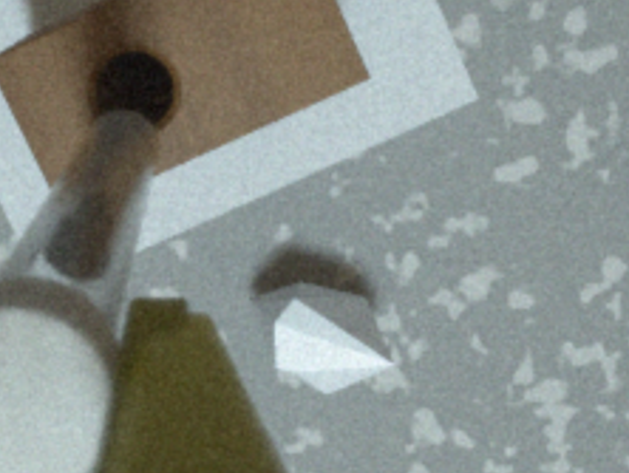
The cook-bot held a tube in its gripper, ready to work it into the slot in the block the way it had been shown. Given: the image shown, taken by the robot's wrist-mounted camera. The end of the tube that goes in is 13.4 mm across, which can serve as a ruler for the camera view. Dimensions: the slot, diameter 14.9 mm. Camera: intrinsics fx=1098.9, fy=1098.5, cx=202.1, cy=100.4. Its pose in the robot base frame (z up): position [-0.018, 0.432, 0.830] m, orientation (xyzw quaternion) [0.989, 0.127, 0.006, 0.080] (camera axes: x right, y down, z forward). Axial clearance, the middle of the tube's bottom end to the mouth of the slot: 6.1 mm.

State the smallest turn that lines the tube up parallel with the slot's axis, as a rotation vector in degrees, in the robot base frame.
[1, 0, 0]
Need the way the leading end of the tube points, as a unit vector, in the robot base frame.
[0.00, -0.01, -1.00]
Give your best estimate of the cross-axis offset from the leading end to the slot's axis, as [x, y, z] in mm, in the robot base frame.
[-0.5, 9.0, 0.0]
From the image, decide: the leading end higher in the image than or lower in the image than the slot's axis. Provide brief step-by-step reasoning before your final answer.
Leading end at (122, 145), slot at (134, 91)
Gap along the axis ≈ 6.1 mm
Pushed straight in, it lands at (125, 138)
Its miss has a component of 47.1 px down in the image
Scale that way ≈ 5.32 px/mm
Offset = 47.1 / 5.32 = 8.9 mm
Answer: lower
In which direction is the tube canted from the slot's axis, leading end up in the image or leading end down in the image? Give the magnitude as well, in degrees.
1° down
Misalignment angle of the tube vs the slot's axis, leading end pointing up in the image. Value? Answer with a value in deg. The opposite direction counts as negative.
-1
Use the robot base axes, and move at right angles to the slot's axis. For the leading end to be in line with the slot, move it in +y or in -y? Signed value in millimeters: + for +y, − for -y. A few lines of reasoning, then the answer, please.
Move right ≈ 1.8 mm, along [0.97, 0.25, 0.00]
Move down in the image ≈ -8.9 mm, along [0.25, -0.97, 0.00]
y: 1.8 × 0.25 + -8.9 × -0.97 = 9.1 mm
Answer: 9.1
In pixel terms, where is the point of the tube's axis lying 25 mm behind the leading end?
(110, 175)
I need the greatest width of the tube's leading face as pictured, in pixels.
67
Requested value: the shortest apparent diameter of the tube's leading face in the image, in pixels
65
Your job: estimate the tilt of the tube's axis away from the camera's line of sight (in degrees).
12
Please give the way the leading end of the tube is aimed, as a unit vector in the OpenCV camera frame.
[0.01, -0.15, 0.99]
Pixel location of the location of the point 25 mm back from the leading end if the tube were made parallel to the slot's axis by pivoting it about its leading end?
(110, 177)
